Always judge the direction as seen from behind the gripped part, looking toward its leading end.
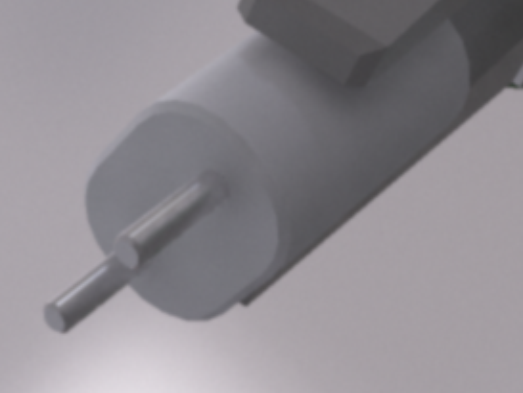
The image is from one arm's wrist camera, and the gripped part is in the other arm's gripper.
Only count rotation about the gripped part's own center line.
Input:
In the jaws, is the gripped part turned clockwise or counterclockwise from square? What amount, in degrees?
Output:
Counterclockwise, 18 degrees
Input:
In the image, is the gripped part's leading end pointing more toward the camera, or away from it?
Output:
Toward
